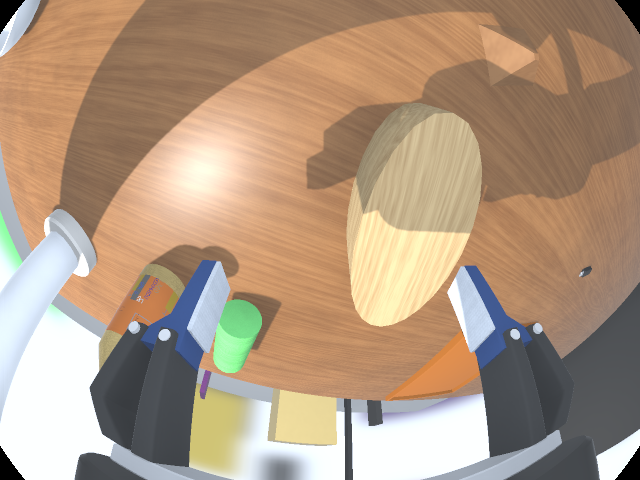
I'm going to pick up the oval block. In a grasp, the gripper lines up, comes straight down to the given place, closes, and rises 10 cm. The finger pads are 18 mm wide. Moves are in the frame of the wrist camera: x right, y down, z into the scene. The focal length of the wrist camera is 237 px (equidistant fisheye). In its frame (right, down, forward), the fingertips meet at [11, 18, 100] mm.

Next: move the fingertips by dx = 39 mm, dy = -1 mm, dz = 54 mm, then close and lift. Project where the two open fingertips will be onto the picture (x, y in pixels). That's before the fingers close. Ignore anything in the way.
[314, 262] and [459, 263]

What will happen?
It's held firmly, and lifts cleanly.

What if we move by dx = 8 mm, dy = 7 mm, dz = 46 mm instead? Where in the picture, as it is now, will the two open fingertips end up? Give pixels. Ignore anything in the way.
[265, 275] and [426, 278]

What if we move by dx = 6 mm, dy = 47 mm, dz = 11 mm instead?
[251, 359] and [442, 356]

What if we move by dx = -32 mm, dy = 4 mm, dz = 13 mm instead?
[182, 277] and [383, 286]

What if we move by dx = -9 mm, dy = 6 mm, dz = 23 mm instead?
[227, 280] and [417, 284]

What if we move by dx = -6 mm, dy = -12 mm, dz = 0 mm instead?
[213, 250] and [443, 255]

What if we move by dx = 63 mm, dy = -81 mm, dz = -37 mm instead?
[377, 55] and [564, 119]

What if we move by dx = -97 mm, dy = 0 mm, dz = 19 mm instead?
[116, 263] and [254, 276]
